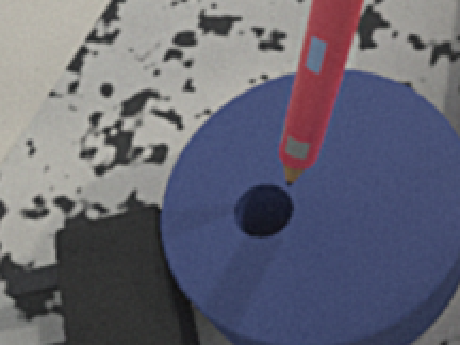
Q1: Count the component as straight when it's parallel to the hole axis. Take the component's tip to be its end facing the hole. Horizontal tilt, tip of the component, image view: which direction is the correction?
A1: Right
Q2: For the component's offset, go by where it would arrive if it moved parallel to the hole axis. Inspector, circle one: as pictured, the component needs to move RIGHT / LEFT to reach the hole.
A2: Left
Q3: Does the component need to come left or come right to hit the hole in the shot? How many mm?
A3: Left, 7.4 mm
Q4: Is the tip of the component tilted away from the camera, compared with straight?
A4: Yes
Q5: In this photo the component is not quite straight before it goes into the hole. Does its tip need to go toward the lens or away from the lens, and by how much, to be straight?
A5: Toward the lens, 5.3°
